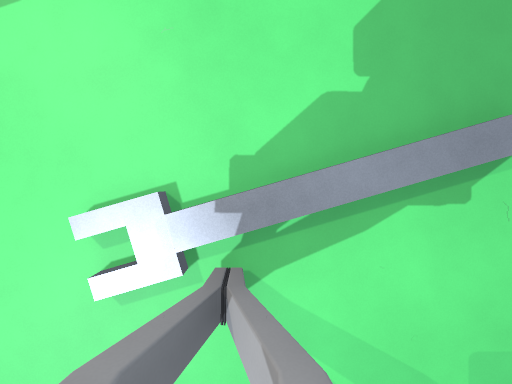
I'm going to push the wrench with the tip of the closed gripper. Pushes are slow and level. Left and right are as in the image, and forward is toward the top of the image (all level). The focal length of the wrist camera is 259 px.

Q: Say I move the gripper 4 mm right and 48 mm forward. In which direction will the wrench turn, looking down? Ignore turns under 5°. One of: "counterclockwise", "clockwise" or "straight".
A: clockwise
